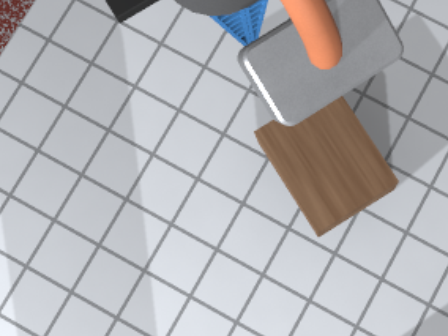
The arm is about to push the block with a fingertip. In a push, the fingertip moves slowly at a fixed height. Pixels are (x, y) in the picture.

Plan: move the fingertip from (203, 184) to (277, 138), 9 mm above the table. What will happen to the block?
It slides, and turns clockwise by about 15° (seen from above).
